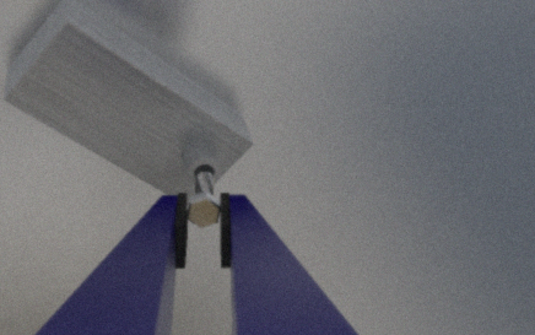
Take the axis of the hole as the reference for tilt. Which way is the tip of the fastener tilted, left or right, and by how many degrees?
Right, 7 degrees
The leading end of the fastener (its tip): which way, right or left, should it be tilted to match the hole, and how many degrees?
Left, 7°
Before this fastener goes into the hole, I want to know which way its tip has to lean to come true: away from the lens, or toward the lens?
Toward the lens
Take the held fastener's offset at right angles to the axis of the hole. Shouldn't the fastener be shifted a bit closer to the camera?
No
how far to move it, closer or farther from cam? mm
farther, 5.6 mm
